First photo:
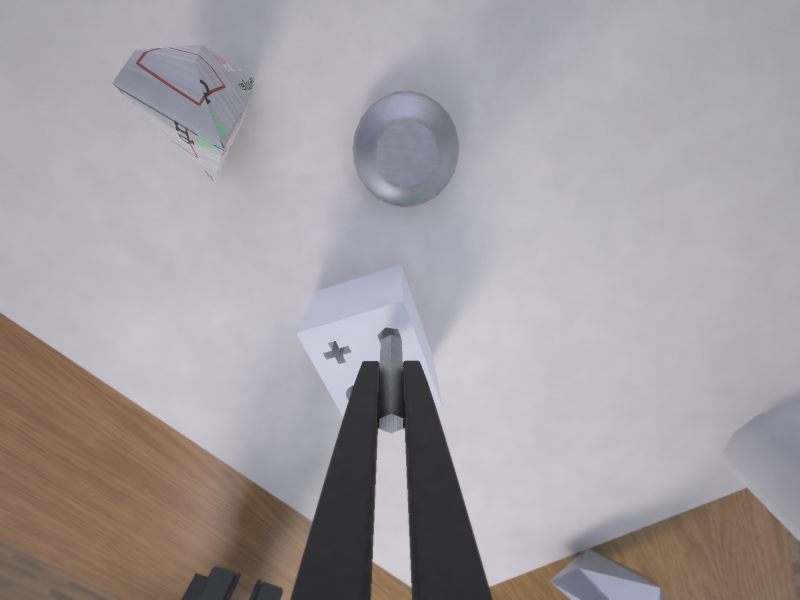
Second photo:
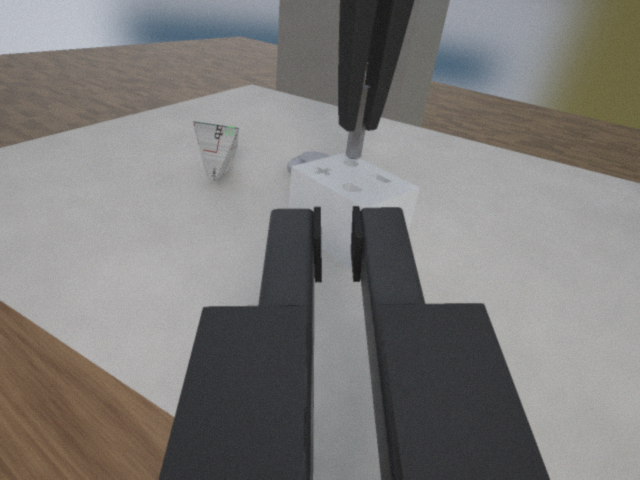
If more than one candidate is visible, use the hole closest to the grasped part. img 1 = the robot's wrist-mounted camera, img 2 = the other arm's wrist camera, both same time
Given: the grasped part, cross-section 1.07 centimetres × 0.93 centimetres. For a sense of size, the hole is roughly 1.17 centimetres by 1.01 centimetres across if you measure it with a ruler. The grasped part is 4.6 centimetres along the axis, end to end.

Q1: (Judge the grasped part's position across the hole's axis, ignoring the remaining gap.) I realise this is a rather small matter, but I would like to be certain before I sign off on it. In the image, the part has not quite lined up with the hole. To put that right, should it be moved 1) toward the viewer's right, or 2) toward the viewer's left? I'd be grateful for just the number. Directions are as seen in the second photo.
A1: 2
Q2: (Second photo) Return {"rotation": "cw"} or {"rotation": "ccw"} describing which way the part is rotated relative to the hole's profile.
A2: {"rotation": "cw"}
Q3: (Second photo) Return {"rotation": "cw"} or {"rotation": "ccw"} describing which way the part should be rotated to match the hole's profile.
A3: {"rotation": "ccw"}
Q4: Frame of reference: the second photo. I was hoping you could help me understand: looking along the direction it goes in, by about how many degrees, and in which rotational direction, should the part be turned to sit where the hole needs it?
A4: 19° counterclockwise
